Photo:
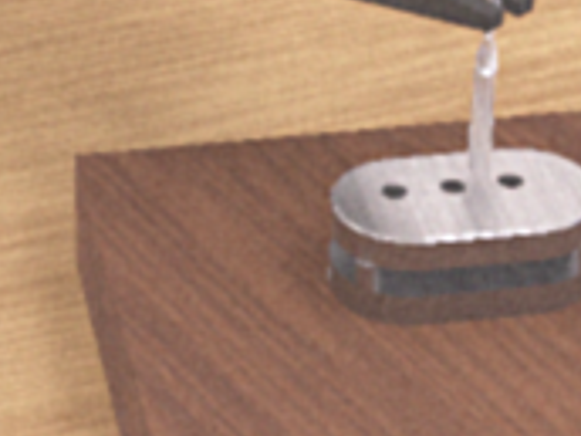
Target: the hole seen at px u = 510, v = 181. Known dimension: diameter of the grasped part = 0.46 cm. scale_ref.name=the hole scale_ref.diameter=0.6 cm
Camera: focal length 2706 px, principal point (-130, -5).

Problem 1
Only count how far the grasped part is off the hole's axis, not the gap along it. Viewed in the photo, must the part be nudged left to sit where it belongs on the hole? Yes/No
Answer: No
